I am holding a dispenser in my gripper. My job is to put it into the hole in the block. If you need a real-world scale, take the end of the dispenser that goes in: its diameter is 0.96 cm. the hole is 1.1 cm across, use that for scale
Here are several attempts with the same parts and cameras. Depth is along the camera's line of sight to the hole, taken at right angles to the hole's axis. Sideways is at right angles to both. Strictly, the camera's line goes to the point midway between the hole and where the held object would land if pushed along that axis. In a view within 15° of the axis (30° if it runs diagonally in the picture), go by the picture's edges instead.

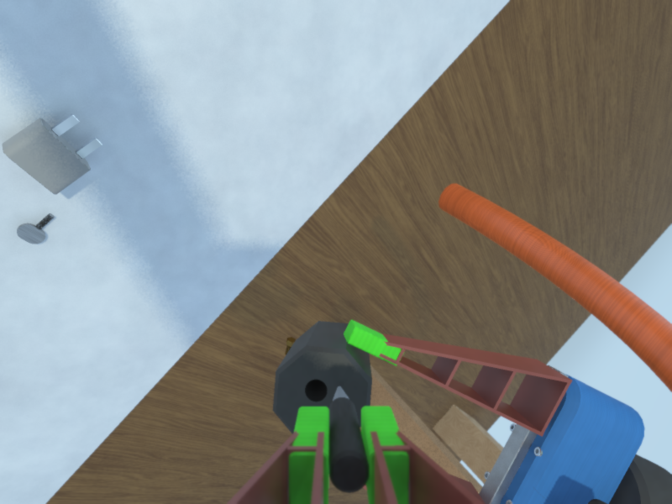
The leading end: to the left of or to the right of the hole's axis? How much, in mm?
Right, 10.7 mm
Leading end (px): (339, 388)

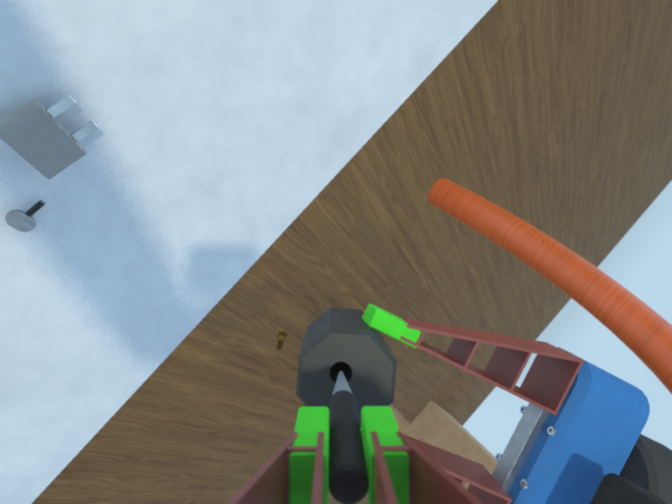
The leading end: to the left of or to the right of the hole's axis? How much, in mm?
0.0 mm
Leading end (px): (340, 373)

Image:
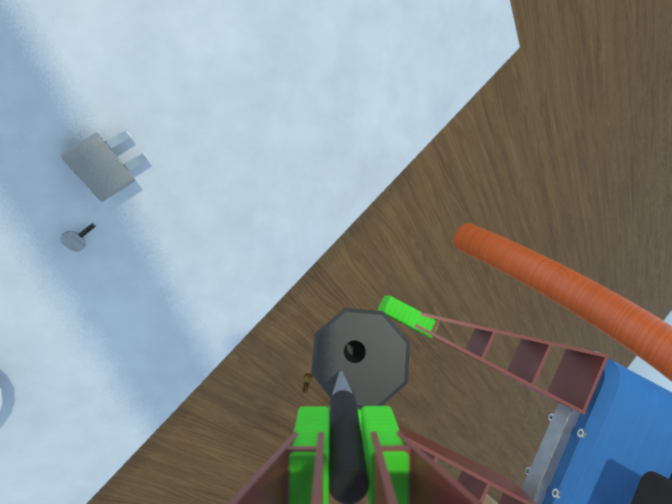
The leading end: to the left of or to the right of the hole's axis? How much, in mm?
Left, 6.6 mm
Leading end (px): (340, 373)

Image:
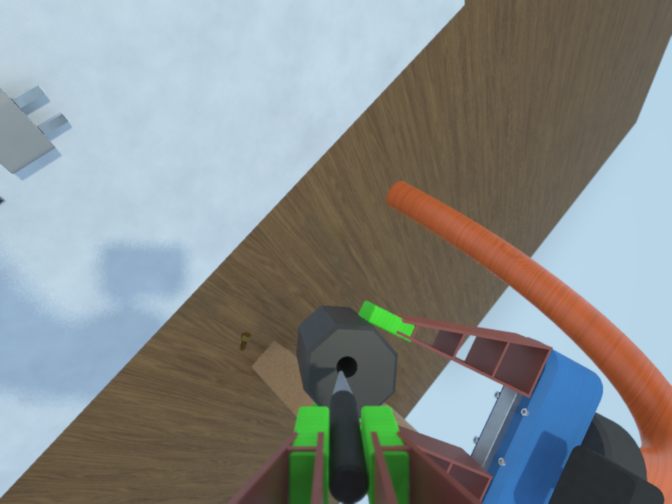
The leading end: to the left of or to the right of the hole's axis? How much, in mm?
Left, 4.0 mm
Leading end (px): (340, 373)

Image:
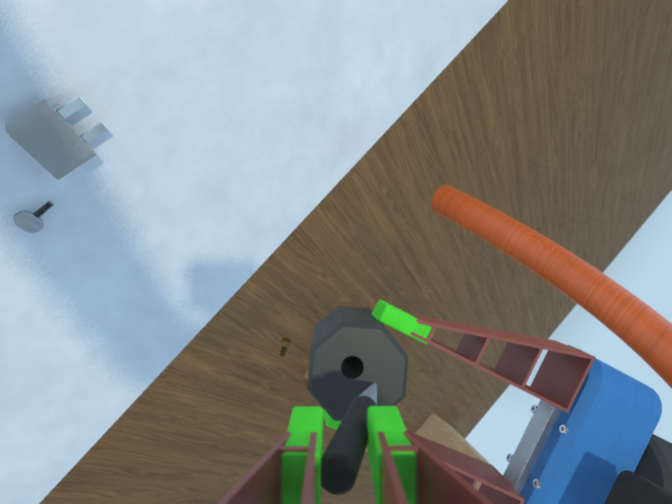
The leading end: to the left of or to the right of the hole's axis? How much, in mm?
Right, 8.1 mm
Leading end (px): (374, 384)

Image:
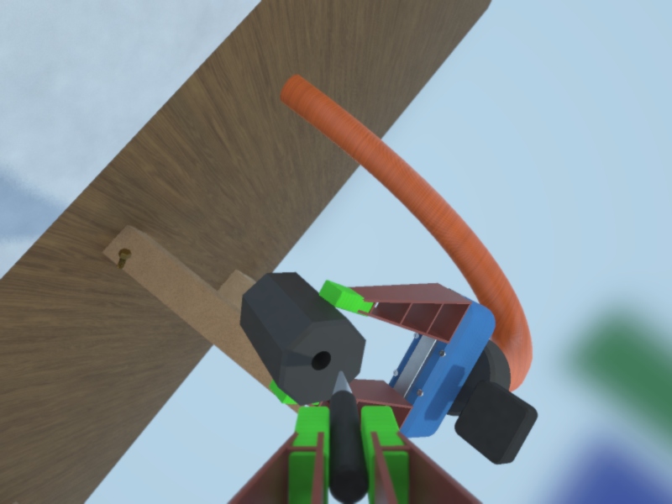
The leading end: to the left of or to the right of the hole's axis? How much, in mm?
Right, 3.4 mm
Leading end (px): (340, 373)

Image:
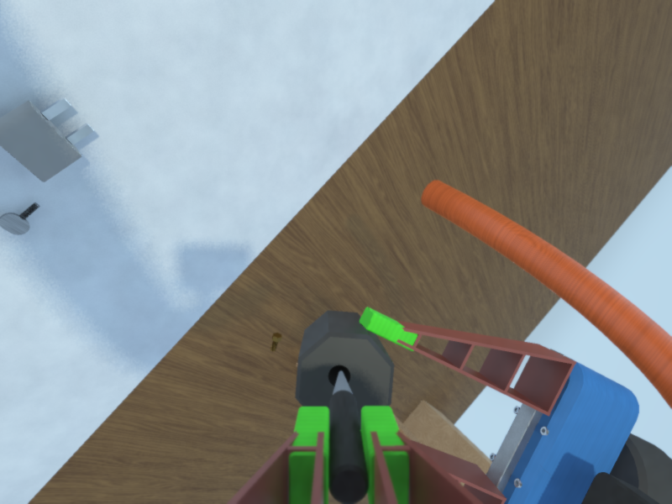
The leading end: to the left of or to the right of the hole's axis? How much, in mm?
Right, 0.9 mm
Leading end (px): (340, 373)

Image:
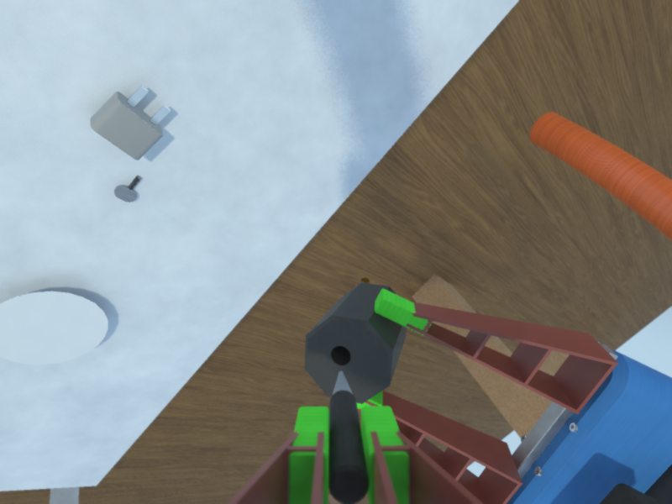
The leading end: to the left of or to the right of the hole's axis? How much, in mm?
Right, 4.5 mm
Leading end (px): (340, 373)
